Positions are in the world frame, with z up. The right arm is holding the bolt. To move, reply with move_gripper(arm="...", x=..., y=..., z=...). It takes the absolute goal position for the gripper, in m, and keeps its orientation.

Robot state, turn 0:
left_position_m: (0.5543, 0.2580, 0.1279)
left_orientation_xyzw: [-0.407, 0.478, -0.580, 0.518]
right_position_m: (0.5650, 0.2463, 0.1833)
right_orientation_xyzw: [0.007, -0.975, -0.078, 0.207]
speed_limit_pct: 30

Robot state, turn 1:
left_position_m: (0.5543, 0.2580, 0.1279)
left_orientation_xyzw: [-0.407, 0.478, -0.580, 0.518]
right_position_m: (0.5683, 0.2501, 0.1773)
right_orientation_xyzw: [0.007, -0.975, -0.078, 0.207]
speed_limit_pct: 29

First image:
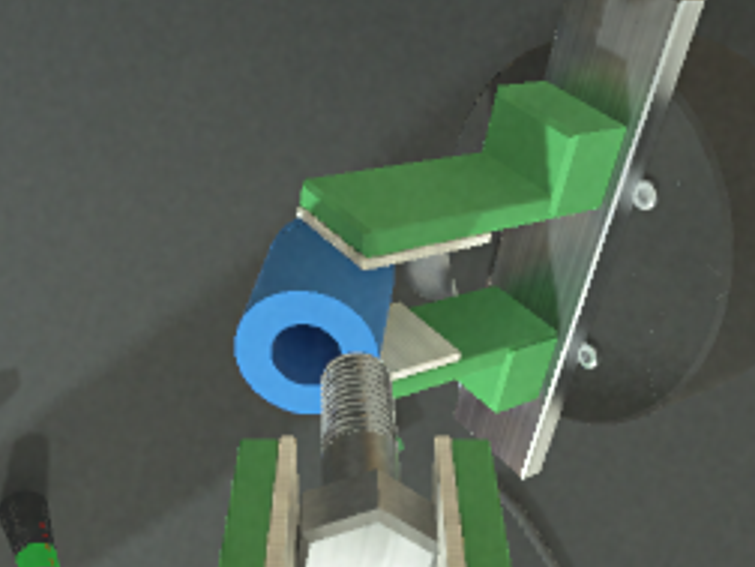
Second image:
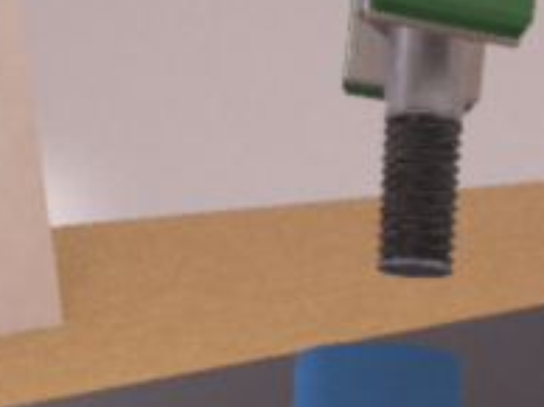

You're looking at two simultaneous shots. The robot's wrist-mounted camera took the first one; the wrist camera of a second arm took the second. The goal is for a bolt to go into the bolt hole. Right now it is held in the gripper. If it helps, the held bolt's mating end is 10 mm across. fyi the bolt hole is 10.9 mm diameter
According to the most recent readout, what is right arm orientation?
[0.007, -0.975, -0.078, 0.207]
